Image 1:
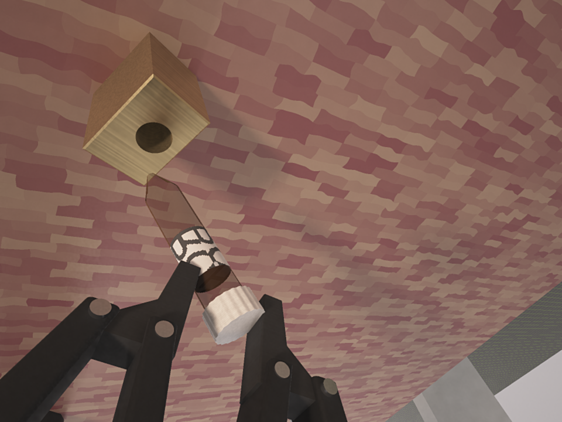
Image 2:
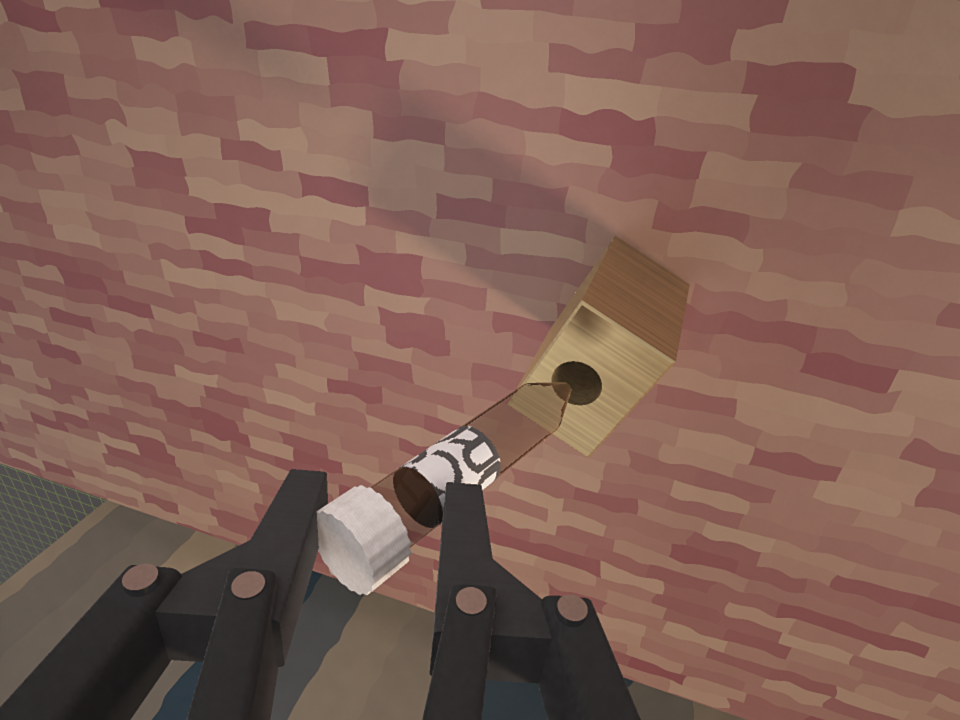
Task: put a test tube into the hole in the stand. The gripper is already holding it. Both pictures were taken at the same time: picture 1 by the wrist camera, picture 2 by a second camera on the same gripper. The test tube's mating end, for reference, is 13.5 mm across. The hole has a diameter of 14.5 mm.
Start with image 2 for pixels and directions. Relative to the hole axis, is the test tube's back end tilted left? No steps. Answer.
yes
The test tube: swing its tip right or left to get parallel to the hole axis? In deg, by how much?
left, 19°
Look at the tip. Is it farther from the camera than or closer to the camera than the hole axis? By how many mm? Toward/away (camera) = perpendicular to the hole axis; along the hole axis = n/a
closer, 8.0 mm
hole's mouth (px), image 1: (154, 138)
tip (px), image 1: (151, 176)
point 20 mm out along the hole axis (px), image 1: (156, 164)
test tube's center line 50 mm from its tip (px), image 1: (208, 271)
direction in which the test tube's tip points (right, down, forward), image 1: [-0.55, -0.68, 0.49]
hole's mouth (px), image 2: (576, 383)
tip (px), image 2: (565, 388)
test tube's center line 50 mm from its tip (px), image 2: (428, 489)
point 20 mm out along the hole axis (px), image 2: (559, 423)
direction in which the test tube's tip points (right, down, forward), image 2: [0.63, -0.37, 0.68]
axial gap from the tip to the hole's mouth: 15.9 mm
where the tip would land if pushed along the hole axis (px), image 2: (579, 358)
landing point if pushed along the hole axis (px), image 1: (150, 154)
